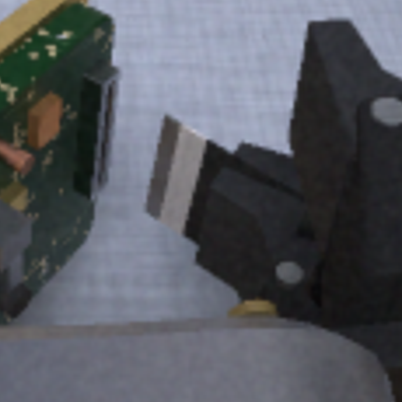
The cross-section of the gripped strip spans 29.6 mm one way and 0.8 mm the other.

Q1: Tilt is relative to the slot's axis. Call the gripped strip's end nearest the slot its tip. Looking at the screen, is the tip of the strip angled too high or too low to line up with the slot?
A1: Too high
